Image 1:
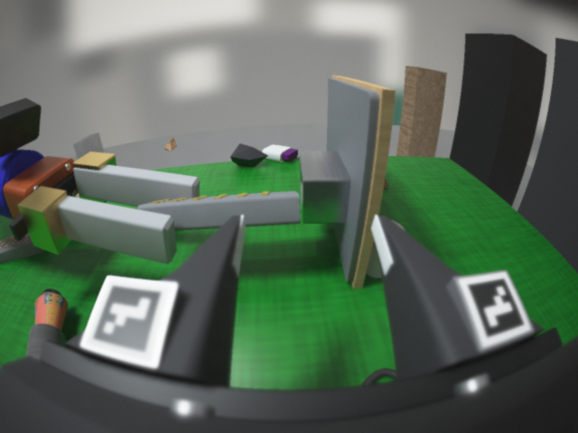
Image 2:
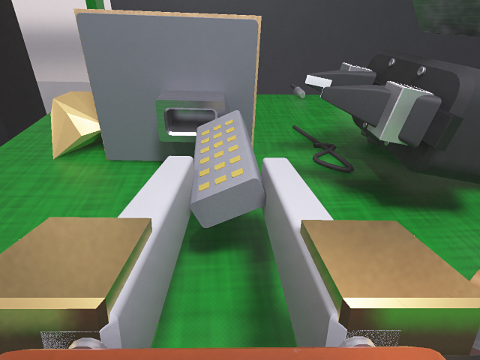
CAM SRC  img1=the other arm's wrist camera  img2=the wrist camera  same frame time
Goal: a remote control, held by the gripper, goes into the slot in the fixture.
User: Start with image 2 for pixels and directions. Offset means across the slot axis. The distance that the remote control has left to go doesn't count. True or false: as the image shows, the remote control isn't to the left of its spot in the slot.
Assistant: True
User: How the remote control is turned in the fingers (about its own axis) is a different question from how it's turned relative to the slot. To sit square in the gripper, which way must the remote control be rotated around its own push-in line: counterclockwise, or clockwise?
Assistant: It must be rotated clockwise, by 24.8 degrees.
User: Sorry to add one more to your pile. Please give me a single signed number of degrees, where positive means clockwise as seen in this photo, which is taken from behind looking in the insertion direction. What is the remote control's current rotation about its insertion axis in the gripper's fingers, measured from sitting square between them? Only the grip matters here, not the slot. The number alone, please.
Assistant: -24.8
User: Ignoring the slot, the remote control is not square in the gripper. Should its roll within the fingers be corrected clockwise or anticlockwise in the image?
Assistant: Clockwise
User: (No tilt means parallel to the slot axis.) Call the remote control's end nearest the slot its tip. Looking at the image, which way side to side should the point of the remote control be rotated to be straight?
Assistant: Right
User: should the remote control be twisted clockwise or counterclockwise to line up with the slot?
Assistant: clockwise
